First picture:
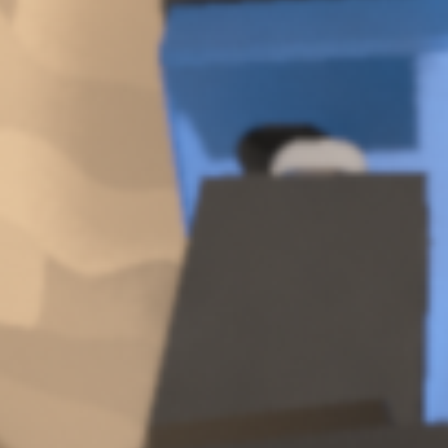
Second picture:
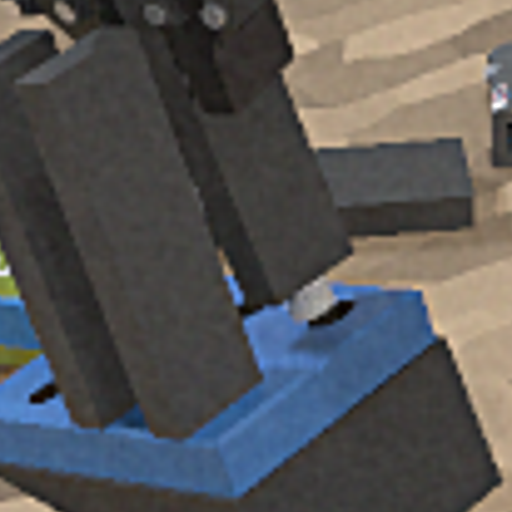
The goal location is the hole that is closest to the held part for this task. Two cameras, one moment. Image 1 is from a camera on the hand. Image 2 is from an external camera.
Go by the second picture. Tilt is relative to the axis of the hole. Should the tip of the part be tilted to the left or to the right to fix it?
The tip should be tilted to the left.
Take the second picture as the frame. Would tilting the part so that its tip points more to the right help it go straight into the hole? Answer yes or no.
no
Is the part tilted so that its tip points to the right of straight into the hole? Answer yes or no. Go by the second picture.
yes
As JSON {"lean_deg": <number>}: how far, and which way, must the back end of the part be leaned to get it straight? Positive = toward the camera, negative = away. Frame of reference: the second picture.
{"lean_deg": 6}
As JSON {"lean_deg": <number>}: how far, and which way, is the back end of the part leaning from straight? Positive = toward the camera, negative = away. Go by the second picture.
{"lean_deg": -6}
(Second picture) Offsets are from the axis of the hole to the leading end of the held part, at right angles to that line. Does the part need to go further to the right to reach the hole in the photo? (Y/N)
Y
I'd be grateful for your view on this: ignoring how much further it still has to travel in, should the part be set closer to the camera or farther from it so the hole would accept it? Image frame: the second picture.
farther
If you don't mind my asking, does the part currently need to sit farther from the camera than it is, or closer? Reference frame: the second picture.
farther
